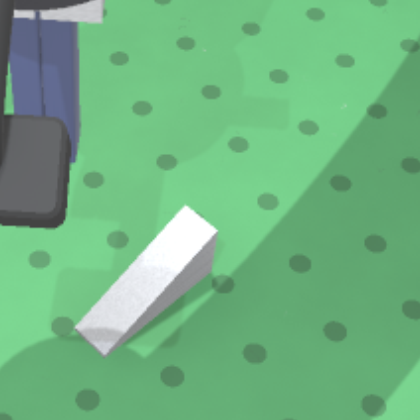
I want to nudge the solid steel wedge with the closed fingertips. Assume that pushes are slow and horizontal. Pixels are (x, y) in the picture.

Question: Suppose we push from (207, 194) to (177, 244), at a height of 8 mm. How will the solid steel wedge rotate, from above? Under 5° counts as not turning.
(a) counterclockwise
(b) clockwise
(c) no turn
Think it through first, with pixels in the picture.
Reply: In the picture, it goes mostly down.
The center of mass is at (160, 275).
The push's line passes through the center of mass.
Pushing down, through the center of mass, slides it with almost no turn.
Answer: c
